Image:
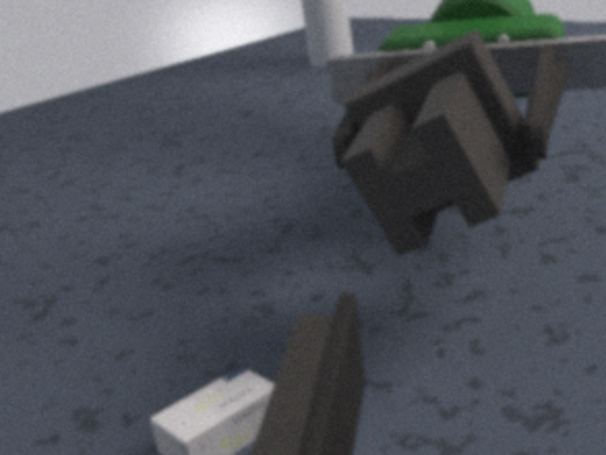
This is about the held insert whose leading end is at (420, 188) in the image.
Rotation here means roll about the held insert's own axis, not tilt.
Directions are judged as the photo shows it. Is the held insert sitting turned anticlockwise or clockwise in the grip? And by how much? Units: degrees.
Anticlockwise, 22.2 deg

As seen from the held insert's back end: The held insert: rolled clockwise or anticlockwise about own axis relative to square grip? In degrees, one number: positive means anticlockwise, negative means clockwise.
-22.2

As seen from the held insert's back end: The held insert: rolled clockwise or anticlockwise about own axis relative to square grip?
Clockwise

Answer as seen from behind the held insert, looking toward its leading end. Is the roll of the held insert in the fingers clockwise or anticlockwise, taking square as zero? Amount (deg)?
Clockwise, 22.2 deg
